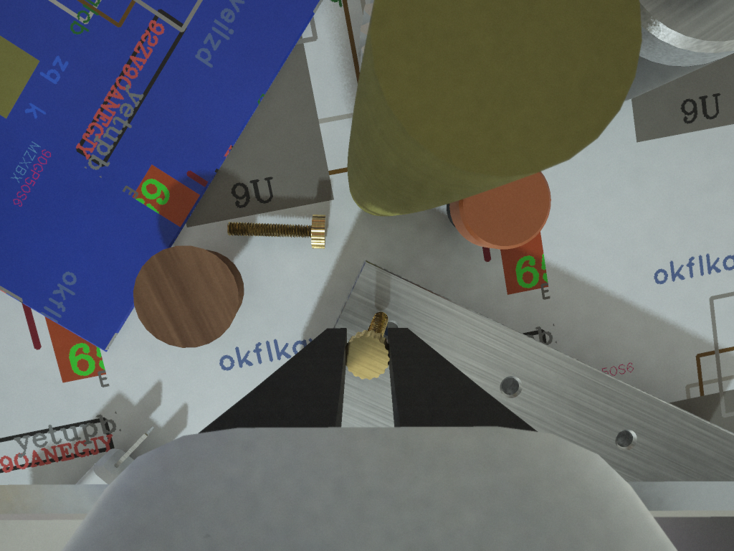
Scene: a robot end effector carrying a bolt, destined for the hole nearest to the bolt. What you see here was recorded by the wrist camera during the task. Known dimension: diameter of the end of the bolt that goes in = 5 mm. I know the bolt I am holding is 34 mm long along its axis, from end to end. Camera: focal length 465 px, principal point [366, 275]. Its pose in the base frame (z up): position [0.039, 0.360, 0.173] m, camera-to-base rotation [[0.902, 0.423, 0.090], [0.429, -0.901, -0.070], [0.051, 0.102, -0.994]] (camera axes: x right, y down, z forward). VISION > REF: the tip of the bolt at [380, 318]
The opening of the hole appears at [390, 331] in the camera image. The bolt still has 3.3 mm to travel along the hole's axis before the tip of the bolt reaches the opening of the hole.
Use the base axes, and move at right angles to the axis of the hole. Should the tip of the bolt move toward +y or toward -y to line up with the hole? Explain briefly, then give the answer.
Move to the right ≈ 3.4 mm, along [0.90, 0.43, 0.00]
Move toward the bottom of the picture ≈ 5.0 mm, along [0.43, -0.90, 0.00]
y: 3.4 × 0.43 + 5.0 × -0.9 = -3.0 mm
=> -y
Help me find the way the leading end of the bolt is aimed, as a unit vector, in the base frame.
[0.13, 0.18, -0.98]
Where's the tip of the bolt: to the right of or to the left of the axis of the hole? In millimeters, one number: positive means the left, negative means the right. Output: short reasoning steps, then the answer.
Leading end at [380, 318], hole at [390, 331]
Gap along the axis ≈ 3.3 mm
Pushed straight in, it lands at [380, 316]
Its miss has a component of 10.0 px to the left
Scale that way ≈ 2.98 px/mm
Offset = 10.0 / 2.98 = 3.4 mm
=> 3.4
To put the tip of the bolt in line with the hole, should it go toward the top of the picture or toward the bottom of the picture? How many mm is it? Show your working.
Leading end at [380, 318], hole at [390, 331]
Gap along the axis ≈ 3.3 mm
Pushed straight in, it lands at [380, 316]
Its miss has a component of 14.9 px toward the top of the picture
Scale that way ≈ 2.95 px/mm
Offset = 14.9 / 2.95 = 5.1 mm
=> Down, 5.1 mm
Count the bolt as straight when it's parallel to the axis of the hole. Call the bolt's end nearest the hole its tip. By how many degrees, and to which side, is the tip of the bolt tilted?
11° to the right
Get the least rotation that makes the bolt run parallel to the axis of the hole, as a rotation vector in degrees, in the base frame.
[-10, 7, 0]
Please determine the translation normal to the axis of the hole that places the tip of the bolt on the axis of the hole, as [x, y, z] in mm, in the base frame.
[5.2, -3.1, 0.0]
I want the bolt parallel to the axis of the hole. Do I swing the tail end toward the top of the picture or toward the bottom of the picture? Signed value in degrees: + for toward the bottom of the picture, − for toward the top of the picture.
-6
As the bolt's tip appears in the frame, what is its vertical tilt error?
Tip tilted up
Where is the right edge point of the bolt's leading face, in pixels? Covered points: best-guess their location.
[388, 318]
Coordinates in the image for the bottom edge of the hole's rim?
[390, 340]
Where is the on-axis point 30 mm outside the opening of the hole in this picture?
[401, 356]
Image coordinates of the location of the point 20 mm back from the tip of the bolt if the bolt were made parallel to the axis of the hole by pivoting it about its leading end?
[386, 332]
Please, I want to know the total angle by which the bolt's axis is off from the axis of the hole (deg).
13°
